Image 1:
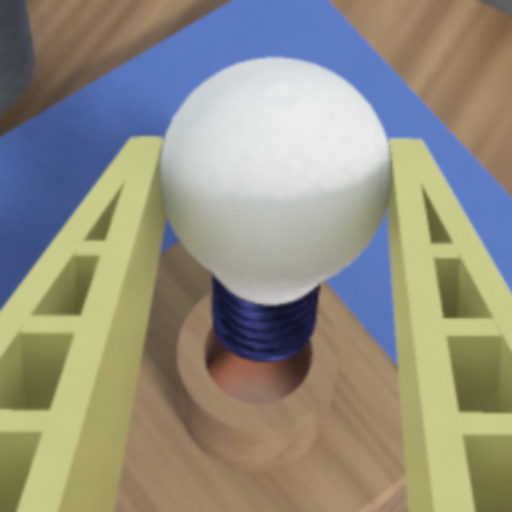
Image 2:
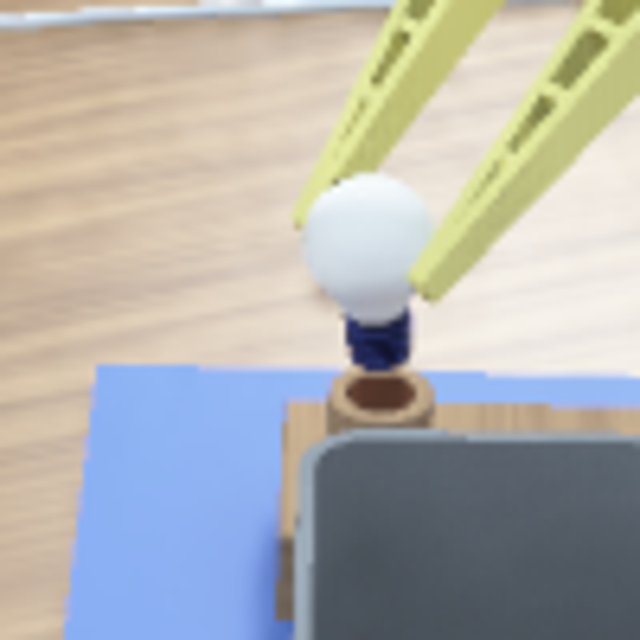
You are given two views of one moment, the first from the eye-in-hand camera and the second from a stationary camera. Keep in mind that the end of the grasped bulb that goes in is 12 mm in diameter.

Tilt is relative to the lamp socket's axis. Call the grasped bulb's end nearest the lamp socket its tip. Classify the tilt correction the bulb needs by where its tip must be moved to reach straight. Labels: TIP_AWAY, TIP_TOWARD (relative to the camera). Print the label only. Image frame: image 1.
TIP_AWAY
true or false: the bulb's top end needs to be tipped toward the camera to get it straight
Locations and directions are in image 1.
true
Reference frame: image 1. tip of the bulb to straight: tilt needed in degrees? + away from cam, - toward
+9.9°
